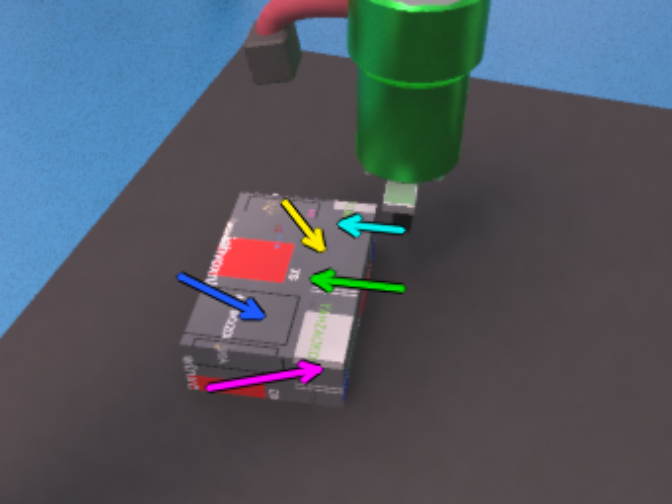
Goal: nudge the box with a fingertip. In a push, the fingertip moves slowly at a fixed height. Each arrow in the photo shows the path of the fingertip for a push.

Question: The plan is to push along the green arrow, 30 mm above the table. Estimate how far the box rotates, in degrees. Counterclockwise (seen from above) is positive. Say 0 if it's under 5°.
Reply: 0
